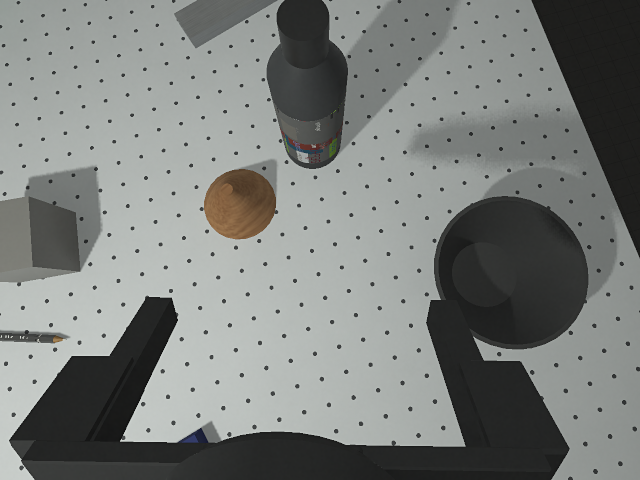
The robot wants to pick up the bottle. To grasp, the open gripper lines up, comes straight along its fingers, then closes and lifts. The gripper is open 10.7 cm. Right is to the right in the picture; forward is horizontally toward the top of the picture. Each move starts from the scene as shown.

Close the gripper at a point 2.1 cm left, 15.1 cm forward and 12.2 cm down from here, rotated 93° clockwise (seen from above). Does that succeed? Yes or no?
No

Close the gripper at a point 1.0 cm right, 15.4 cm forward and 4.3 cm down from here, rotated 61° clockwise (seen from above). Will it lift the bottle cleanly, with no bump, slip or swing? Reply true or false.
true

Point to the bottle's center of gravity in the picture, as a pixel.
[309, 106]

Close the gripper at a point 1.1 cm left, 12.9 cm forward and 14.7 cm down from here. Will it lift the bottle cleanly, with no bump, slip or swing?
No.

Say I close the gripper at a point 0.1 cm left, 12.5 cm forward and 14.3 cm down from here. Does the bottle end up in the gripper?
No.

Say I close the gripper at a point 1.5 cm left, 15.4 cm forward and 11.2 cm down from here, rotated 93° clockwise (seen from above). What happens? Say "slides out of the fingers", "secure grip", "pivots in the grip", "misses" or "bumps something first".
secure grip
